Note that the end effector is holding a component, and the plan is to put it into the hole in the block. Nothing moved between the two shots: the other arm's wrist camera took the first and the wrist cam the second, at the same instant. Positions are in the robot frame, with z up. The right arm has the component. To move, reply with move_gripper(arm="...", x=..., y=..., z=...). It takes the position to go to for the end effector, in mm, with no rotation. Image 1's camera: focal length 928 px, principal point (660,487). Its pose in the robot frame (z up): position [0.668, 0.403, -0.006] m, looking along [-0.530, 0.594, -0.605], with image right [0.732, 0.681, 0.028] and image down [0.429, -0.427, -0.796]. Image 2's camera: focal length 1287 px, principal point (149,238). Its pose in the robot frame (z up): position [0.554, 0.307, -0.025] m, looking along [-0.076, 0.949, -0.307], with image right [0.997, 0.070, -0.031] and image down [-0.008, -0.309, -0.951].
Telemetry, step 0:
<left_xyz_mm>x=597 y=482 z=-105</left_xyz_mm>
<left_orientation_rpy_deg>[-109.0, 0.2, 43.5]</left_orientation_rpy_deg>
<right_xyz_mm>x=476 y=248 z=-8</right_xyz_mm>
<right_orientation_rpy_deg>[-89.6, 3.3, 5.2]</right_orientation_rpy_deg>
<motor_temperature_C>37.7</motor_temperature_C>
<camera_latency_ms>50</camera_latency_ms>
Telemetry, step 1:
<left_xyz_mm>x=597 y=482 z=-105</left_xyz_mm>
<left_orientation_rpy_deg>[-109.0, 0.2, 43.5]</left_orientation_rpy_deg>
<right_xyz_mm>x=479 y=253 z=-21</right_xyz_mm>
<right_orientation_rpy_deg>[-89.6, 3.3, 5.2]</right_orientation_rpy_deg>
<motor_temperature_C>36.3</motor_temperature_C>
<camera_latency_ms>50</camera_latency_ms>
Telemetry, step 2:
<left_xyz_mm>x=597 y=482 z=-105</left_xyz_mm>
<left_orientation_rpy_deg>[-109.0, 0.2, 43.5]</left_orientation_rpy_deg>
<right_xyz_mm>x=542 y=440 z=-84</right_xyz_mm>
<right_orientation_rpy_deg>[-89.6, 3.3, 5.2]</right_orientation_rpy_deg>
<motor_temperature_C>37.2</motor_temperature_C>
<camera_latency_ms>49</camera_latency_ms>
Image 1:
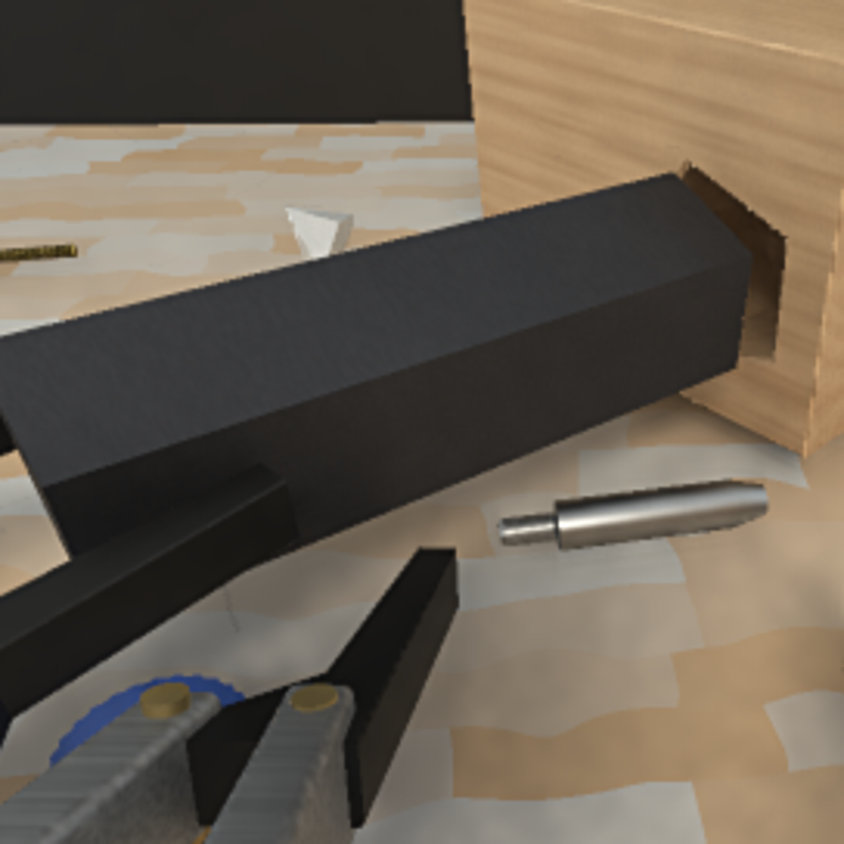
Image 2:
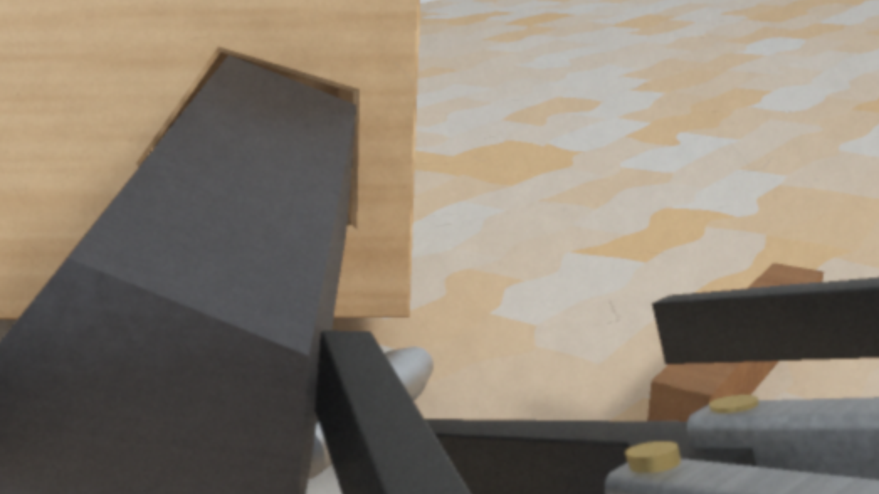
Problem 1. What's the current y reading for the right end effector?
440 mm

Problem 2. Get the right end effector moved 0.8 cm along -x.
move_gripper(arm="right", x=534, y=440, z=-84)

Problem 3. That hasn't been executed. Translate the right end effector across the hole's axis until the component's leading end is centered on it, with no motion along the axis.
move_gripper(arm="right", x=542, y=440, z=-85)

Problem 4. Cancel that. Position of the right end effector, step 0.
x=476 y=248 z=-8
